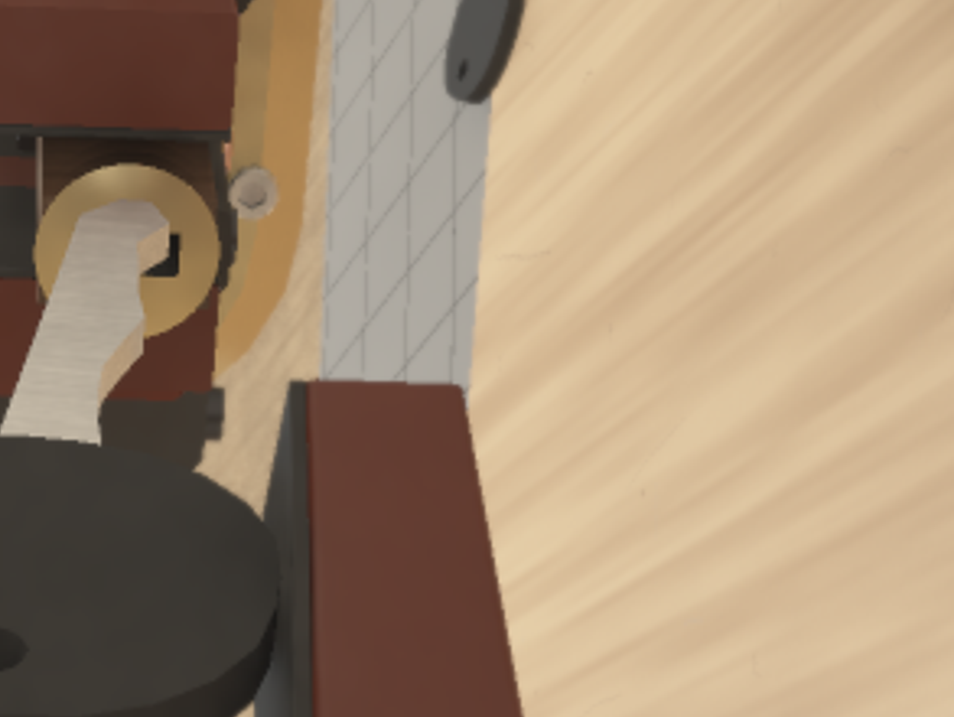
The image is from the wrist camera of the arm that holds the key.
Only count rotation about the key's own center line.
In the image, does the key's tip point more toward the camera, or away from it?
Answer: away
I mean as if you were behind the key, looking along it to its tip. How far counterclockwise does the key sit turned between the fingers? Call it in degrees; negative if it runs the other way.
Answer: 1
